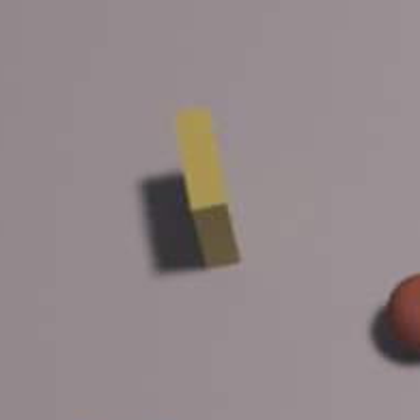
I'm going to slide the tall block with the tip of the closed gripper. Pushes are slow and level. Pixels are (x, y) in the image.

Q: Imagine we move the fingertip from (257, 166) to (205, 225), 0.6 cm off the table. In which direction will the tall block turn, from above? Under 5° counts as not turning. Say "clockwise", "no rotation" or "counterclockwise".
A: counterclockwise
